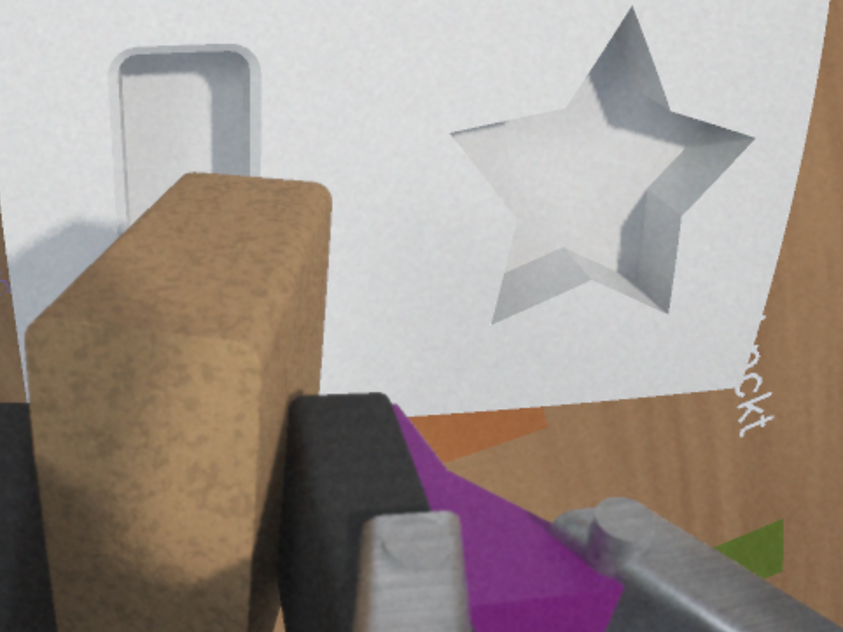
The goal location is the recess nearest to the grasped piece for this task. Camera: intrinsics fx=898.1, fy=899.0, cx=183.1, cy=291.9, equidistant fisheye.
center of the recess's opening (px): [188, 198]
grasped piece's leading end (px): [248, 353]
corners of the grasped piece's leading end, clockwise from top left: [176, 170], [333, 183], [309, 511], [177, 491]
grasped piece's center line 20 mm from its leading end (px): [204, 447]
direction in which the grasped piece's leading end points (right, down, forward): [0.27, -0.38, 0.88]
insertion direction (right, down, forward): [-0.03, -0.47, 0.88]
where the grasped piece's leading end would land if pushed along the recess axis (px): [224, 221]
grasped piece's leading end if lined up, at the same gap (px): [200, 325]

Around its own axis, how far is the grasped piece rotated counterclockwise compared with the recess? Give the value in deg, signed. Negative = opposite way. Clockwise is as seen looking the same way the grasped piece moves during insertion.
-1

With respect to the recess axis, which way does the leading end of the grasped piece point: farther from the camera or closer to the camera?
farther

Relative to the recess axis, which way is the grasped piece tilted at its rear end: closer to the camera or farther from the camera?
closer

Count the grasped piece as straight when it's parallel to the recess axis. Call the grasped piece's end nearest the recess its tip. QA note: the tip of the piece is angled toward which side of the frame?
Right

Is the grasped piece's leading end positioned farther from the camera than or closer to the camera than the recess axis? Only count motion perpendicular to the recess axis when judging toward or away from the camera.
farther
